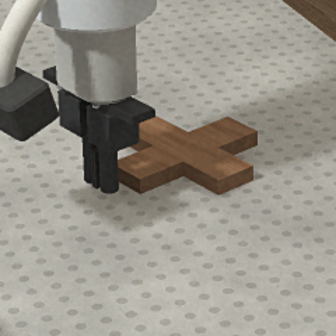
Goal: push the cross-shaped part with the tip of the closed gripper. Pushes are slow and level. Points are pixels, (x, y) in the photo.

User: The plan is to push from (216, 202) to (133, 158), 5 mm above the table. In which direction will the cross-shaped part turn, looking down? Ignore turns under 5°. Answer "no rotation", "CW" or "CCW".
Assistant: CW
